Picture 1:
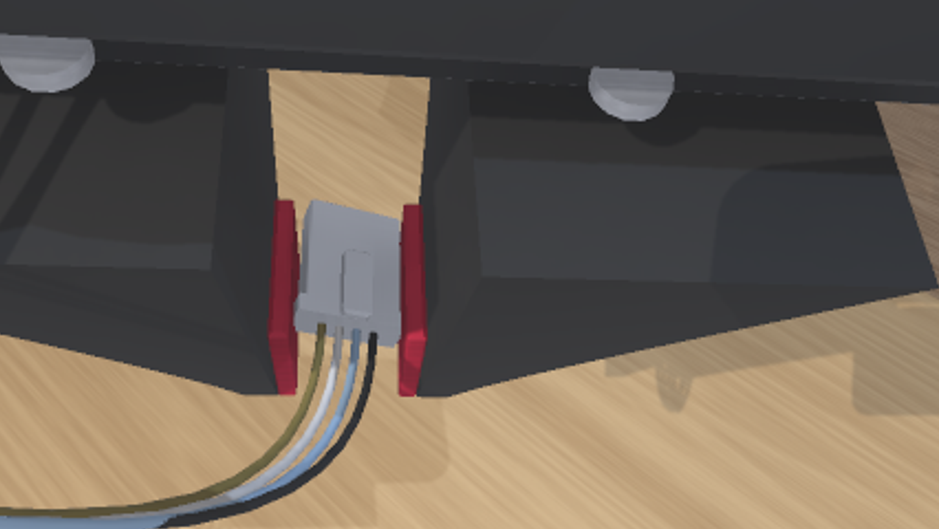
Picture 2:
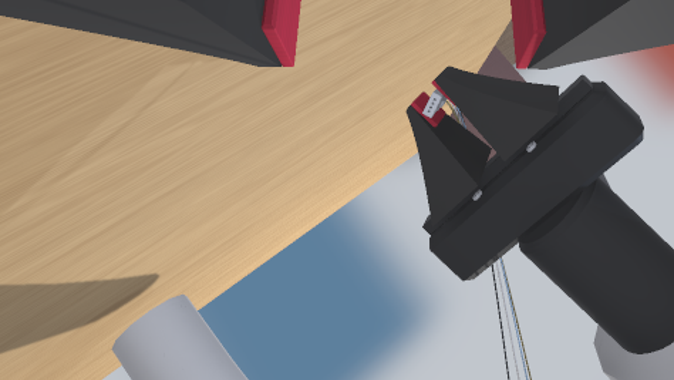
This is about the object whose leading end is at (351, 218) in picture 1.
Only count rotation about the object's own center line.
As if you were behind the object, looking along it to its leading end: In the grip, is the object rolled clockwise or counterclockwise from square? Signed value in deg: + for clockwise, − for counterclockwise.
16.2
